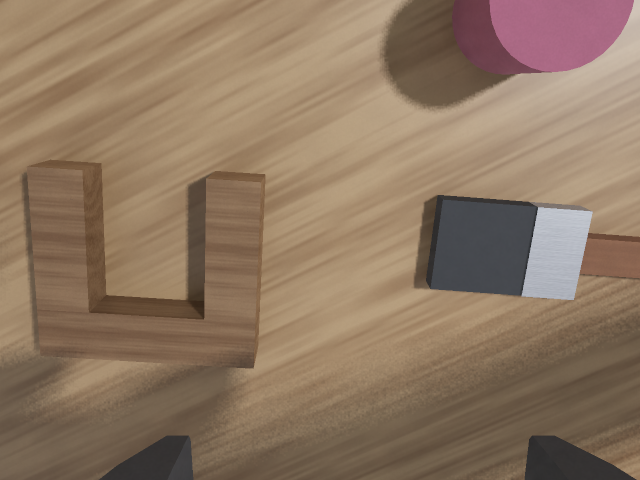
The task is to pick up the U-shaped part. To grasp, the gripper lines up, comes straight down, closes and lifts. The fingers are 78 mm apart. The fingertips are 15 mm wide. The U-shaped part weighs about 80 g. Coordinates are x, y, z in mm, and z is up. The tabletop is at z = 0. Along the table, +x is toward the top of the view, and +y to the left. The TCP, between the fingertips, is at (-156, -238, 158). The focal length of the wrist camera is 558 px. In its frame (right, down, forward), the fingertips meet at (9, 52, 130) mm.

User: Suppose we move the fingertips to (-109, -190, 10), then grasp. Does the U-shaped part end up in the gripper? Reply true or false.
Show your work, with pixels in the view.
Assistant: Open fingertips: (152, 166) and (320, 167)
Their height above the table: 10 mm
Way in: clear.
The fingers overlap it by 13 mm from their tips.
Width at the pads: 24 mm
Once gripped, the pads press on it head-on.
Weight: about 80 g
Center of mass: (153, 280), 67 mm horizontally from the middle of where it's gripped
The pads can hold that.
Answer: true
